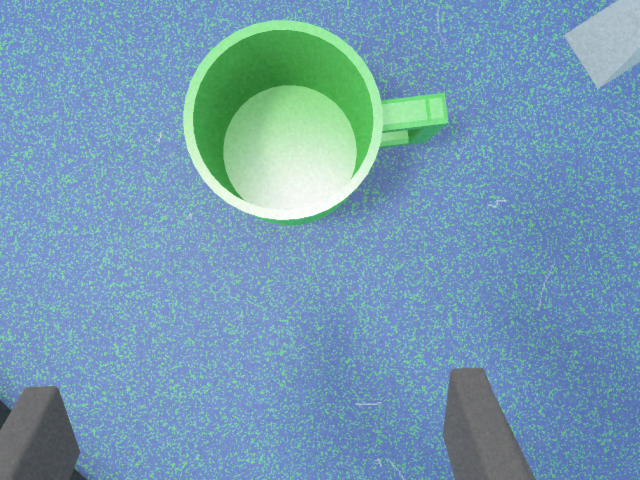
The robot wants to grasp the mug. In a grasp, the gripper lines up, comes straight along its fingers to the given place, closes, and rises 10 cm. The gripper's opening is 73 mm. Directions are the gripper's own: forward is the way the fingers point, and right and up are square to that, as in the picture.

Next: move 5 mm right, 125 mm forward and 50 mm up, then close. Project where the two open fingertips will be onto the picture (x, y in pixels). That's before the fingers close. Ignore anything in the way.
(174, 31) and (389, 24)

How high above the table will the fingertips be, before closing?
95 mm

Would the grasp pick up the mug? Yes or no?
No

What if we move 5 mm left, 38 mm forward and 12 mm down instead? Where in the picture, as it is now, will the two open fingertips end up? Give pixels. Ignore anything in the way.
(112, 342) and (391, 330)

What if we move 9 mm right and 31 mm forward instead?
(152, 319) and (454, 307)

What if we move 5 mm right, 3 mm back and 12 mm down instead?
(106, 472) and (469, 455)

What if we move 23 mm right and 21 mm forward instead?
(202, 345) and (523, 331)
